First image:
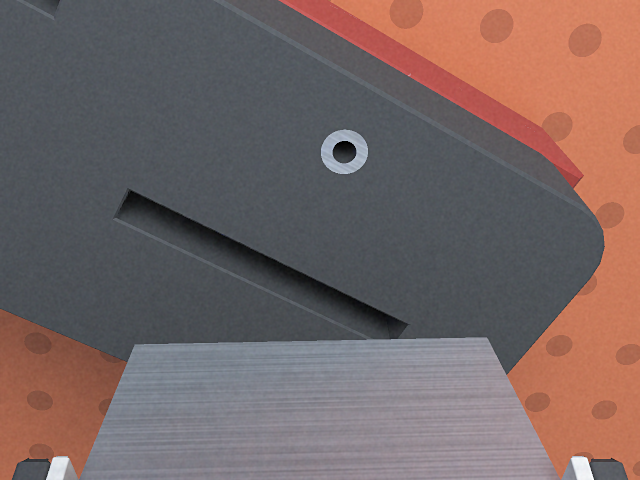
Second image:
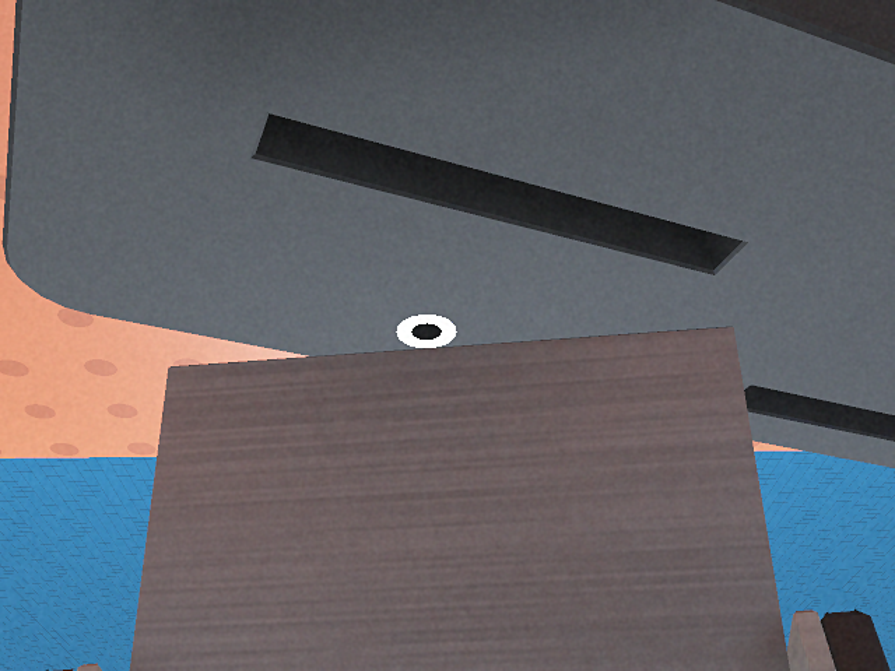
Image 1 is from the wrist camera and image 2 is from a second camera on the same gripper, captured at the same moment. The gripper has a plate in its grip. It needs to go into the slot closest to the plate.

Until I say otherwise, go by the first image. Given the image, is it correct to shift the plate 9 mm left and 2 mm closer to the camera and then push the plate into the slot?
No. Tilt the plate's tail end 7° farther from the camera, pivoting on its leading end. Roll it 30° clockwise, as seen from its tail end. Then make that move, and slide it straight in.
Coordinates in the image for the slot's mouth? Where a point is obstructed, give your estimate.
x=268, y=274
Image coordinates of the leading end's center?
x=312, y=352
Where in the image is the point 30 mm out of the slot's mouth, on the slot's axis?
x=258, y=366
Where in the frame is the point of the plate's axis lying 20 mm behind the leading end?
x=315, y=420
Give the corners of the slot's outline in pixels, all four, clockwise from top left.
x=128, y=190, x=408, y=325, x=391, y=348, x=115, y=218
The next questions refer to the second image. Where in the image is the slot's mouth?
x=514, y=202
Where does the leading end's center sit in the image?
x=444, y=355
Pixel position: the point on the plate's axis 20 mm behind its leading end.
x=447, y=533
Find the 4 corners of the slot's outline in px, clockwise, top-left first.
x=268, y=116, x=743, y=243, x=713, y=272, x=254, y=156
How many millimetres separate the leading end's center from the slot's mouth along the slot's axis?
23 mm
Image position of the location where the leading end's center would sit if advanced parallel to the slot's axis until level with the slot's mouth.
x=441, y=198
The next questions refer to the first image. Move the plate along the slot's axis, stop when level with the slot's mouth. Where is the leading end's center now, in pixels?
x=312, y=283
